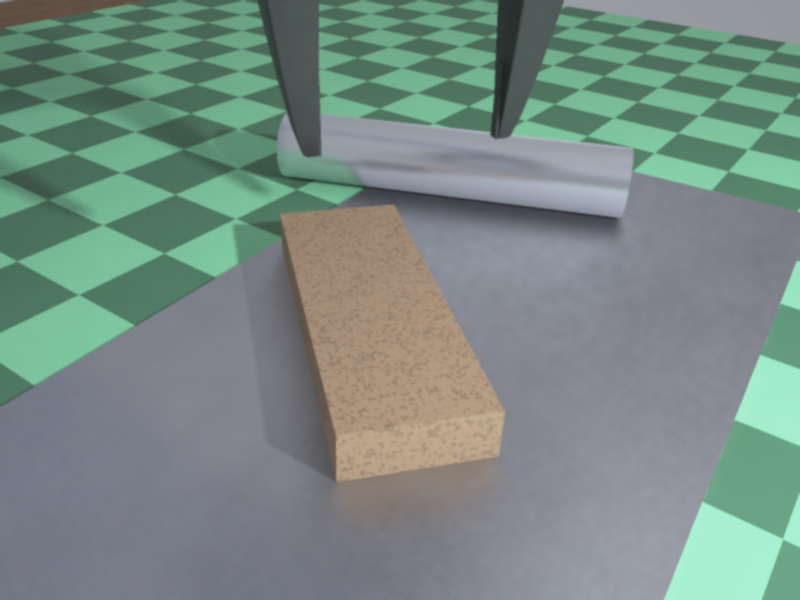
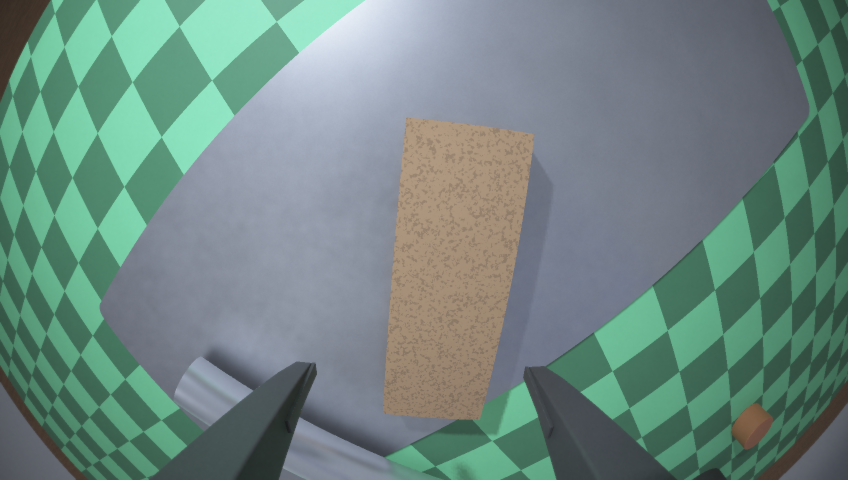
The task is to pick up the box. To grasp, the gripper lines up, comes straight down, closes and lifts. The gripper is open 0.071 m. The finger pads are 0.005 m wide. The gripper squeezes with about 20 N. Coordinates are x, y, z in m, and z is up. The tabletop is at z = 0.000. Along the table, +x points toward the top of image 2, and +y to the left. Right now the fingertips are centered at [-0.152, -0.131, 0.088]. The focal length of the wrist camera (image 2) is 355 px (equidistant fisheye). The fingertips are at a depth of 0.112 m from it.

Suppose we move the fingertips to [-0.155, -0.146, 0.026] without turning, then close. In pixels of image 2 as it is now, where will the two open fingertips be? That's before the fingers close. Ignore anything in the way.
[379, 301] and [520, 303]

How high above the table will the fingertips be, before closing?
0.026 m

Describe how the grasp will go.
The fingers miss it, and close on air.

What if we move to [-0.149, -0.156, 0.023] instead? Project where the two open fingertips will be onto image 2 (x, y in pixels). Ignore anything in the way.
[399, 288] and [537, 289]

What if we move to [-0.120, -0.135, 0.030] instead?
[352, 234] and [506, 237]

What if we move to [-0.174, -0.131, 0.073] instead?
[333, 390] and [508, 393]

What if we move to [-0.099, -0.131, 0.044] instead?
[334, 193] and [508, 197]

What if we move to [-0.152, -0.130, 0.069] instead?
[327, 340] and [509, 343]

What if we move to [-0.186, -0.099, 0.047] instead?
[286, 371] and [427, 380]

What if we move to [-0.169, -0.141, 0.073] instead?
[355, 382] and [531, 382]

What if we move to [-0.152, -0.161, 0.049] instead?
[406, 317] and [563, 316]
